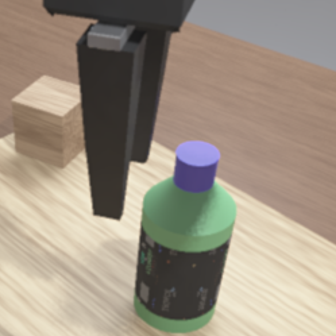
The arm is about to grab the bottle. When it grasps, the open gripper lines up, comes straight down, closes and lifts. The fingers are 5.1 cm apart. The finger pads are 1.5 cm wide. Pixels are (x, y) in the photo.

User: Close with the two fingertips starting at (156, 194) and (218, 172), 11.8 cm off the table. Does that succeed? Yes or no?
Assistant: Yes
